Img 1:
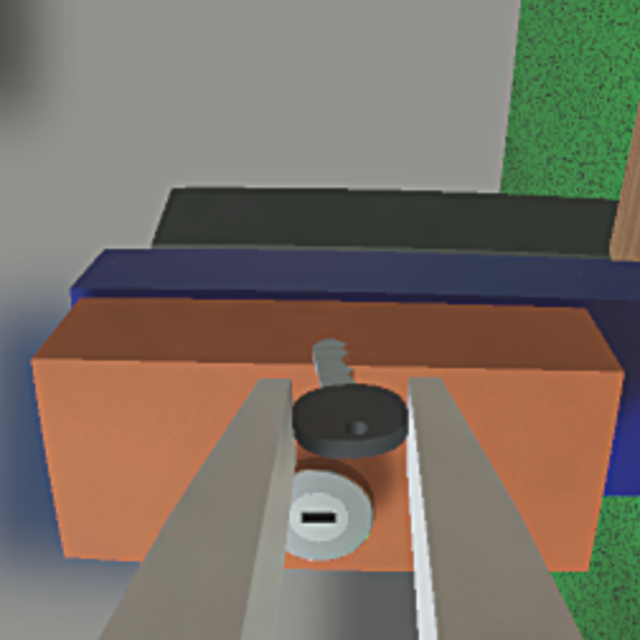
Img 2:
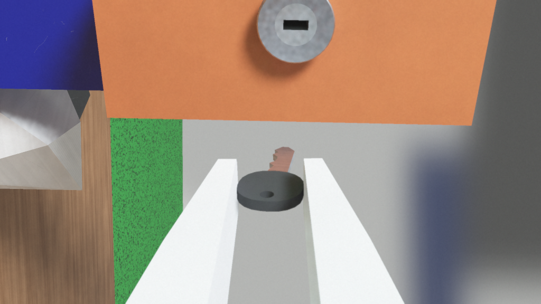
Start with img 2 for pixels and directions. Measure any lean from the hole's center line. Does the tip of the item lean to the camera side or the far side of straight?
It leans to the far side, by 2.0°.

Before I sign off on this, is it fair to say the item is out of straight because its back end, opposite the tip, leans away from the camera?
No

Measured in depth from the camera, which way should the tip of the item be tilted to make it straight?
Toward the camera

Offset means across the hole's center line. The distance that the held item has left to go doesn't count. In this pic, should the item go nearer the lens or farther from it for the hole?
Nearer

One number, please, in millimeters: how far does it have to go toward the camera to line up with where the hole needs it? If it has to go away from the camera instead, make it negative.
+41.3 mm

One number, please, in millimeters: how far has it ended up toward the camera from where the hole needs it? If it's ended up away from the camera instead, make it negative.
-41.3 mm

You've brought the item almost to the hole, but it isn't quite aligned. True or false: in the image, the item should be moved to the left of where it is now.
False

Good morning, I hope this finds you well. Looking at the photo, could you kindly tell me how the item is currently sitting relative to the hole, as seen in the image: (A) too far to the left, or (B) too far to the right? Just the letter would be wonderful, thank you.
A

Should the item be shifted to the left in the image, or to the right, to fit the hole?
It should be shifted to the right.

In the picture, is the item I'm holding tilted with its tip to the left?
No

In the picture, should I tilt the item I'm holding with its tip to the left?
Yes
